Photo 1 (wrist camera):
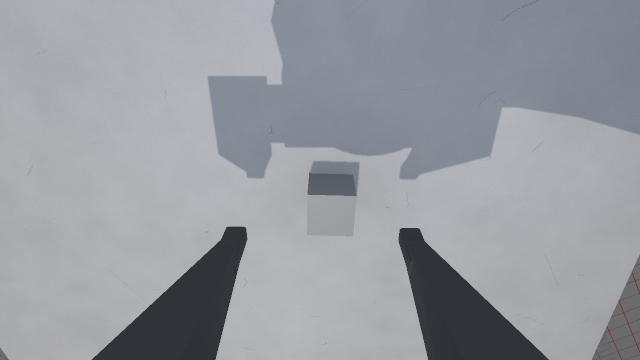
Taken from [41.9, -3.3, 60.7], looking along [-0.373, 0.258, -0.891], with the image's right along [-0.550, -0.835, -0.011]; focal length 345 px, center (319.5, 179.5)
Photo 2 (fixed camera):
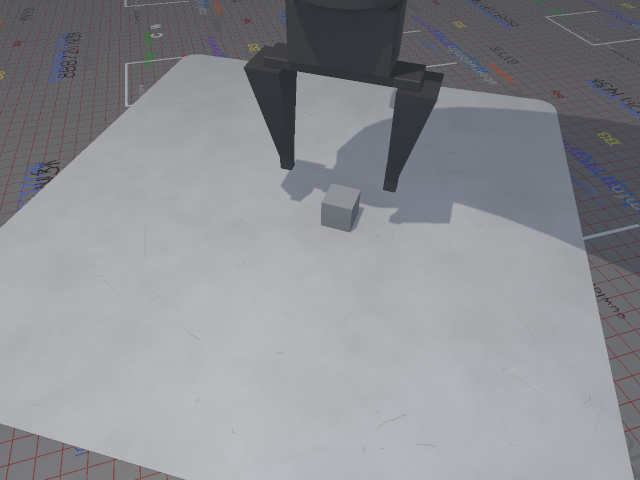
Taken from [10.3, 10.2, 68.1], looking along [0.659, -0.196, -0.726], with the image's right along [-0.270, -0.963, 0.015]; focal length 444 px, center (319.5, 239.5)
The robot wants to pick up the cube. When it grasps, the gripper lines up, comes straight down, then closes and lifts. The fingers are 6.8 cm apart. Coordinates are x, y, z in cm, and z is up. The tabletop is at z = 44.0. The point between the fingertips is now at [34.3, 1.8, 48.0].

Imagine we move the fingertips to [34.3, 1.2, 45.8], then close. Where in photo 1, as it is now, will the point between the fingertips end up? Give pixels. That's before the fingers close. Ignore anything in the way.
[332, 203]

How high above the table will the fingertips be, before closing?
1.8 cm

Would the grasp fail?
No.

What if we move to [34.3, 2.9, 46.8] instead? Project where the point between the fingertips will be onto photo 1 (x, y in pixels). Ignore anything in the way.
[304, 229]

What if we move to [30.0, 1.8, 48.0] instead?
[370, 294]
